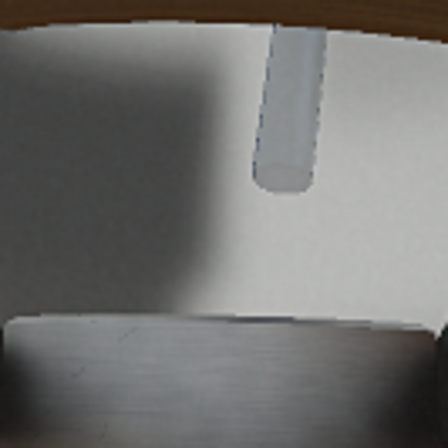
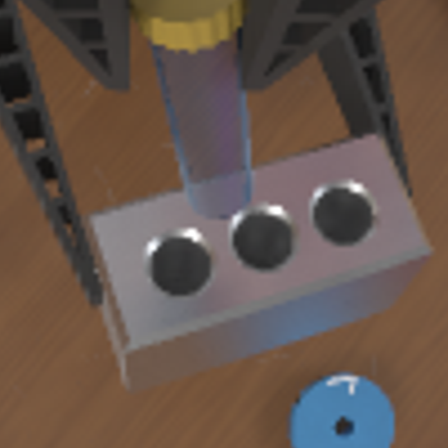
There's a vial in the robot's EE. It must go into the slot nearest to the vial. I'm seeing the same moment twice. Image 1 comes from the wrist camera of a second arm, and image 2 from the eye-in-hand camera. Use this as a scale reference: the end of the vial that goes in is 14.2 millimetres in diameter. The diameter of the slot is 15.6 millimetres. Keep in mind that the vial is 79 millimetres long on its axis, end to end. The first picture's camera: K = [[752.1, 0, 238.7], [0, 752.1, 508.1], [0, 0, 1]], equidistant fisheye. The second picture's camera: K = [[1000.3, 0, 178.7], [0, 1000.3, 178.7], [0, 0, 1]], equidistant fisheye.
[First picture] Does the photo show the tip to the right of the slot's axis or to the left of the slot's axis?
left
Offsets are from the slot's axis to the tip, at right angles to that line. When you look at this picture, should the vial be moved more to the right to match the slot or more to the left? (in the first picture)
right
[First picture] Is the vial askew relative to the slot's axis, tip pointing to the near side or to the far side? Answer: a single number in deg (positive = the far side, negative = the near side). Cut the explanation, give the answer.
1
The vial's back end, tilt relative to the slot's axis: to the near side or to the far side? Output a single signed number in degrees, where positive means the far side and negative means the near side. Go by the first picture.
-1
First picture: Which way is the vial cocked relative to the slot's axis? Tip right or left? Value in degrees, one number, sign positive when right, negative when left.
-7
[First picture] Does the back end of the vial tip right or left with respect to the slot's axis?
right
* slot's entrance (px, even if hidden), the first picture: (317, 347)
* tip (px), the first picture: (281, 181)
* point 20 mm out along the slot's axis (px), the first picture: (315, 263)
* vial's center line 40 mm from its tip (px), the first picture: (297, 52)
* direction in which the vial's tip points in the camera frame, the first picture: [-0.12, 0.99, -0.07]
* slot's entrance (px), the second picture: (180, 264)
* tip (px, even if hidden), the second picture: (219, 189)
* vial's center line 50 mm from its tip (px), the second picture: (201, 72)
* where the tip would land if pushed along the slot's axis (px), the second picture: (208, 255)
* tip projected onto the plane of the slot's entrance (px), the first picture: (284, 346)
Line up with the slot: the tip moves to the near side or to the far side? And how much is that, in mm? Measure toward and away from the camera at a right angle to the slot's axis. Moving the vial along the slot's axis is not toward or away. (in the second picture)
near side, 3.1 mm
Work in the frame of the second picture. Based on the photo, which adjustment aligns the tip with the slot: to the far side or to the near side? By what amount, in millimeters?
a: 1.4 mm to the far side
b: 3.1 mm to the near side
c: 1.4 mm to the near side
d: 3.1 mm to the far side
b
